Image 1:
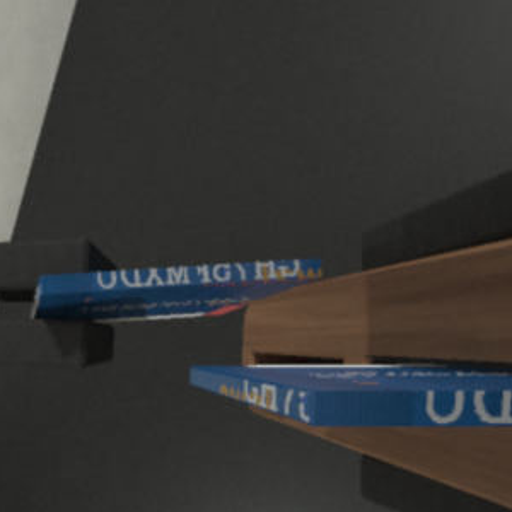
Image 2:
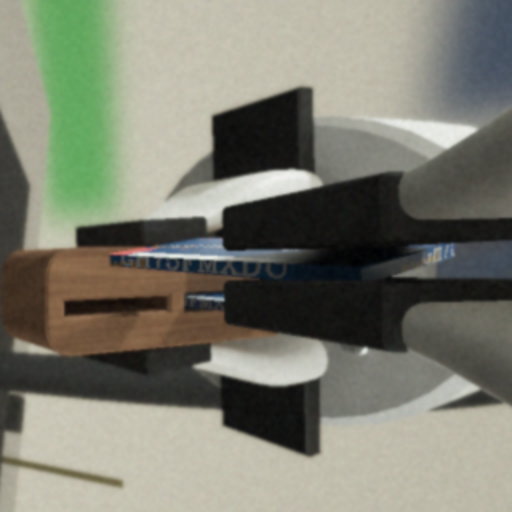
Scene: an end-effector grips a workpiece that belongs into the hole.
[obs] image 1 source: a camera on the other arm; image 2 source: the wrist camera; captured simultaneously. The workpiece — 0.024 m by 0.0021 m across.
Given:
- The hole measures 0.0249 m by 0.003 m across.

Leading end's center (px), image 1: x=262, y=291
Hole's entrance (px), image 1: x=287, y=365
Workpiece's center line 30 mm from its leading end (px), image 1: x=49, y=305
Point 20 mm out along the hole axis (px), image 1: x=150, y=366
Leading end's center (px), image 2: x=156, y=251
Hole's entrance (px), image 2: x=120, y=305
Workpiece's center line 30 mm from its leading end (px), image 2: x=387, y=260
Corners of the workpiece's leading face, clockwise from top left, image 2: x=108, y=253, x=198, y=238, x=198, y=249, x=108, y=265
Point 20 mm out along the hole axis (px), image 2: x=221, y=319
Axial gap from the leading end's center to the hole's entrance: 5.3 mm
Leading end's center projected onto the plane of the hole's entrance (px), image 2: x=133, y=251
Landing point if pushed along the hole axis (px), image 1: x=301, y=291
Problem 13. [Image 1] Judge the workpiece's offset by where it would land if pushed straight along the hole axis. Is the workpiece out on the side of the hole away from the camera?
No
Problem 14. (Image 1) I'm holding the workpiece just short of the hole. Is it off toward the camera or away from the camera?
It's off toward the camera.
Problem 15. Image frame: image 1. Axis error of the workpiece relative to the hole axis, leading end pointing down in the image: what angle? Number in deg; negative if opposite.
-3.3
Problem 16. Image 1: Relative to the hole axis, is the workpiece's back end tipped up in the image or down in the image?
Down
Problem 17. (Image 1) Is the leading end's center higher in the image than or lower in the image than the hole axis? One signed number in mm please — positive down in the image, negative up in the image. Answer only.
-10.6
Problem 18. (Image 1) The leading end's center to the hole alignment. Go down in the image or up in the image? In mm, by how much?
Down, 10.6 mm
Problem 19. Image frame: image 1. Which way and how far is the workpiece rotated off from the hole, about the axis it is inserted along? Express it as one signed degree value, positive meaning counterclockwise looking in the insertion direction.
+6.7°
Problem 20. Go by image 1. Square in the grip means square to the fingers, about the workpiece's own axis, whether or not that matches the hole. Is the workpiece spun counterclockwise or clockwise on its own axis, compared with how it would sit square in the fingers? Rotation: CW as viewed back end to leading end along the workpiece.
Counterclockwise
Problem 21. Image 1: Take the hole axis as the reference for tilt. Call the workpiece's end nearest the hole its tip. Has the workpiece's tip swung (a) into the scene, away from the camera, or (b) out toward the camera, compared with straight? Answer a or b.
a
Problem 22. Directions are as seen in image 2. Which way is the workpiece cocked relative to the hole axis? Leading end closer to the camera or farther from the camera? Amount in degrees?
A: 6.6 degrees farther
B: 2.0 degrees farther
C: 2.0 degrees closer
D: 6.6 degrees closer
D
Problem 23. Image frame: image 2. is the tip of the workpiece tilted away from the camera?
no
